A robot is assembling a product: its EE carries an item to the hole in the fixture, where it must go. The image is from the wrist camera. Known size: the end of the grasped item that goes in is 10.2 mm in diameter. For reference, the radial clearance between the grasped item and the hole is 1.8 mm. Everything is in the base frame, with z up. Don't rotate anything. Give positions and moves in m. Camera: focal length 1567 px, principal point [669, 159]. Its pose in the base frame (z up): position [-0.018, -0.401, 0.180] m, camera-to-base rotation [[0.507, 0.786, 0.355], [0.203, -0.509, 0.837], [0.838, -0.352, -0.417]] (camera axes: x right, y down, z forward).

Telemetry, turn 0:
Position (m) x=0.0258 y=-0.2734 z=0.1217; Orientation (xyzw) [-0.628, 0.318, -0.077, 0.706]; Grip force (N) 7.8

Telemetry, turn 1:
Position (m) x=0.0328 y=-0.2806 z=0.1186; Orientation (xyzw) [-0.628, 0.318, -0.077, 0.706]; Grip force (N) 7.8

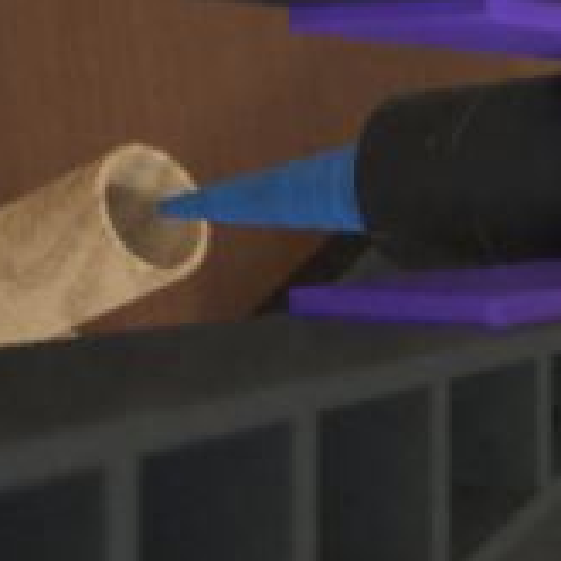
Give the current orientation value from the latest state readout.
[-0.628, 0.318, -0.077, 0.706]
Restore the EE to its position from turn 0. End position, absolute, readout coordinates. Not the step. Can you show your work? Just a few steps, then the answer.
Now at x=0.0328 y=-0.2806 z=0.1186
Move by x=-0.0070 y=0.0072 z=0.0031
x: 0.0328 - 0.0070 = 0.0258
y: -0.2806 + 0.0072 = -0.2734
z: 0.1186 + 0.0031 = 0.1217
Answer: x=0.0258 y=-0.2734 z=0.1217
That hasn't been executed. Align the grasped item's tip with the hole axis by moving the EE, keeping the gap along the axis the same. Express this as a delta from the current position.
x=0.0009 y=0.0040 z=0.0000
